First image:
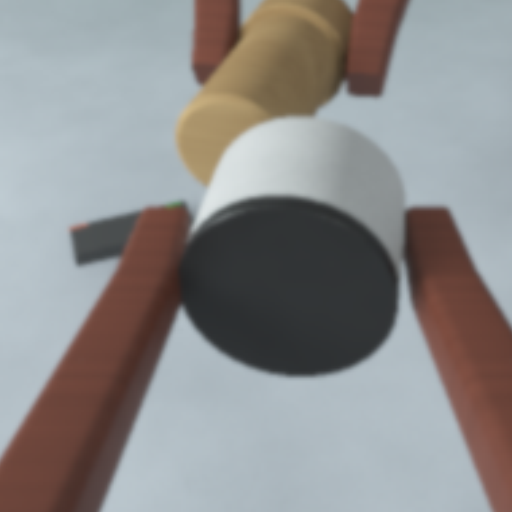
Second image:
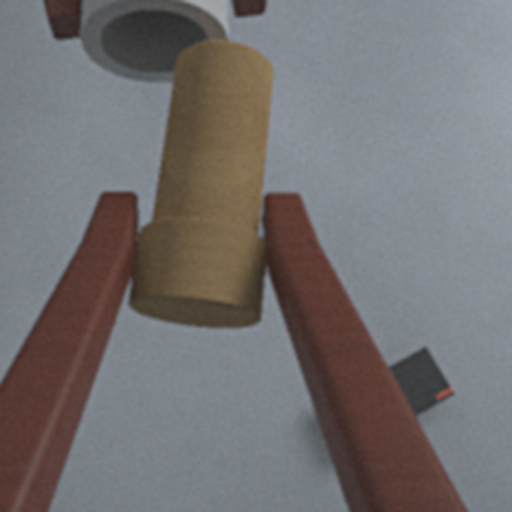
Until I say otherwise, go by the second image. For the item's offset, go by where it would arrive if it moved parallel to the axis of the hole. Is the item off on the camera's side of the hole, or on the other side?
the camera's side

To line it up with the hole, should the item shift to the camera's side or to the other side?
the other side

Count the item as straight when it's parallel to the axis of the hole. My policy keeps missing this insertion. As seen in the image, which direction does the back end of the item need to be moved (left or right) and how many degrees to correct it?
Right, 7 degrees

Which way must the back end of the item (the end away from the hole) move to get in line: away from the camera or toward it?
Toward it

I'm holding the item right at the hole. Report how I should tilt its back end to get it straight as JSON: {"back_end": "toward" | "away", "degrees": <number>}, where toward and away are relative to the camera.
{"back_end": "toward", "degrees": 2}

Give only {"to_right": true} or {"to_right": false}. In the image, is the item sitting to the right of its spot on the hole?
{"to_right": true}
